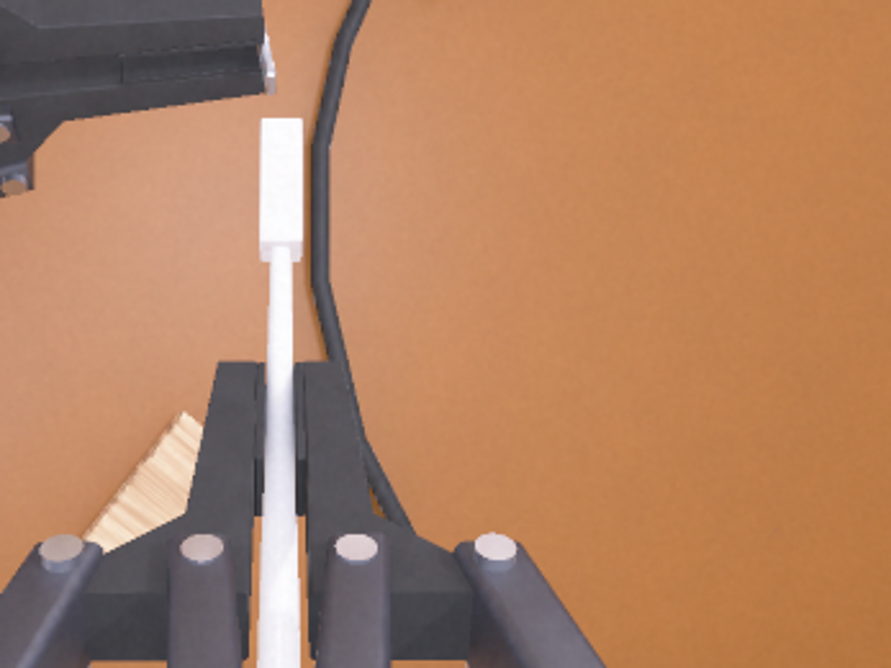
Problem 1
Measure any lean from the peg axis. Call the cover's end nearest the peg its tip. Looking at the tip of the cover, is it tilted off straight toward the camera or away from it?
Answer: Toward
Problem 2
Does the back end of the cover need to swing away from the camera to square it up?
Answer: No
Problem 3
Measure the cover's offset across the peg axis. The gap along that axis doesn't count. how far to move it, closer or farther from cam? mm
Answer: farther, 2 mm
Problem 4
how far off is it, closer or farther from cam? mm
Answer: closer, 2 mm
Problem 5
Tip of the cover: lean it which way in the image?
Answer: Left
